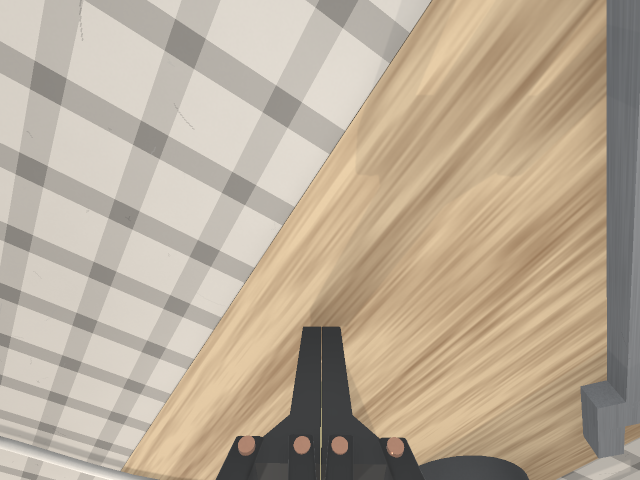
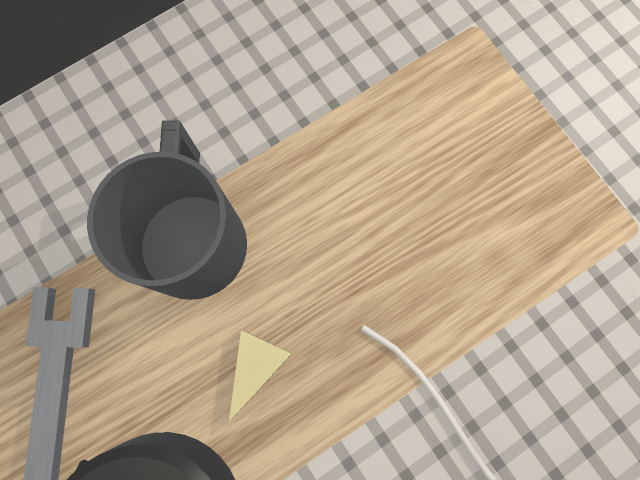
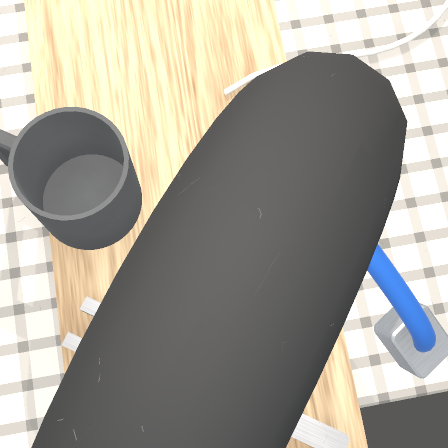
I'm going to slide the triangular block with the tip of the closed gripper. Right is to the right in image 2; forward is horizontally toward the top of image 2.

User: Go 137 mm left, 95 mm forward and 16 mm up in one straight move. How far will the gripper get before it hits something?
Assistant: All the way
